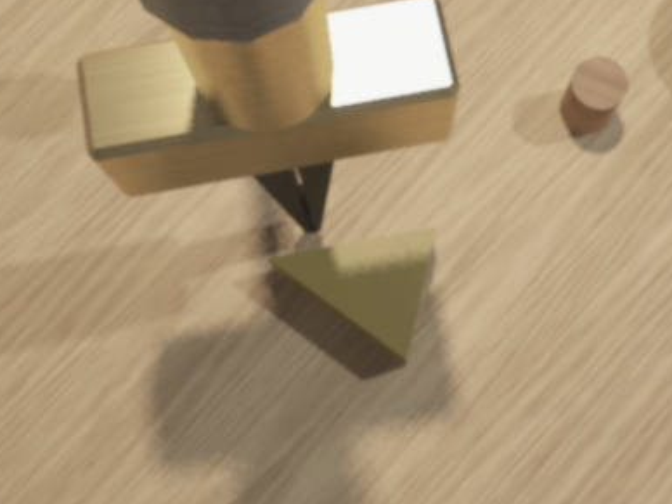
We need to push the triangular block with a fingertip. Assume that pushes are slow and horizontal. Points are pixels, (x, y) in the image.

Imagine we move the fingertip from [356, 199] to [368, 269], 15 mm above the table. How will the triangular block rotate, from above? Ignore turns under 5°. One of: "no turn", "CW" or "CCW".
no turn

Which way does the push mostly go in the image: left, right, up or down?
down
